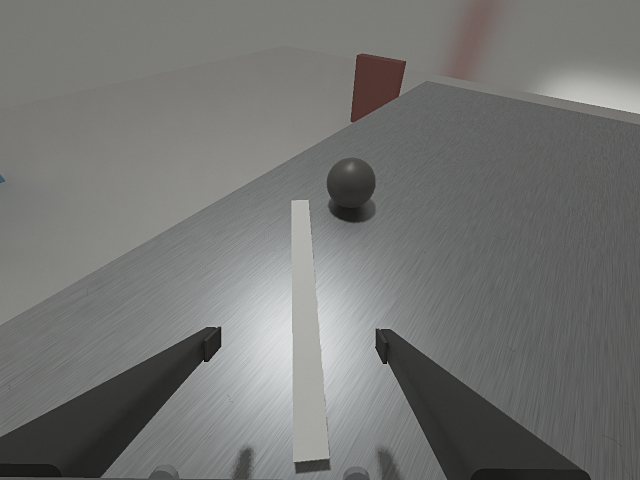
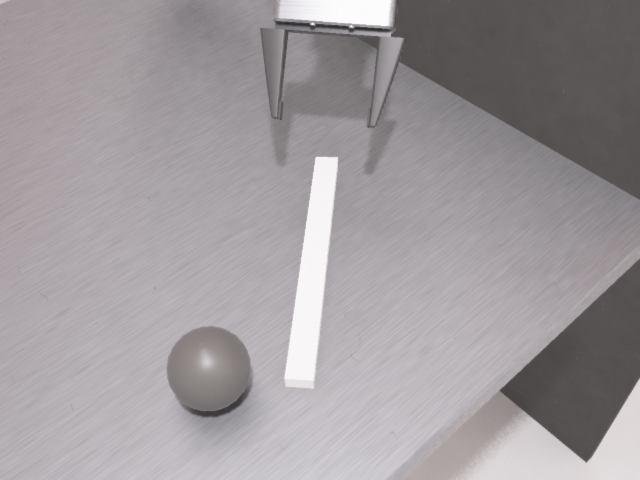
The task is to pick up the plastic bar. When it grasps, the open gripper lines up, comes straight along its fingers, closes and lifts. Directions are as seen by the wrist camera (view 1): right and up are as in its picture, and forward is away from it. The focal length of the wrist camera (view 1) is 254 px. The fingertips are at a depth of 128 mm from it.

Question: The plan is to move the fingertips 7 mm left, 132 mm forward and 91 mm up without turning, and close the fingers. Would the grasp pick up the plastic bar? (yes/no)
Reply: no

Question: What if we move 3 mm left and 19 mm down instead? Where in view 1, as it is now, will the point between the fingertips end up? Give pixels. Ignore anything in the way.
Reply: [293, 374]

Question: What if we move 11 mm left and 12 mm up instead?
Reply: [276, 313]

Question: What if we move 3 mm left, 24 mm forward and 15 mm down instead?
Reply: [297, 346]

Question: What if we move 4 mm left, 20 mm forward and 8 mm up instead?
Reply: [293, 309]
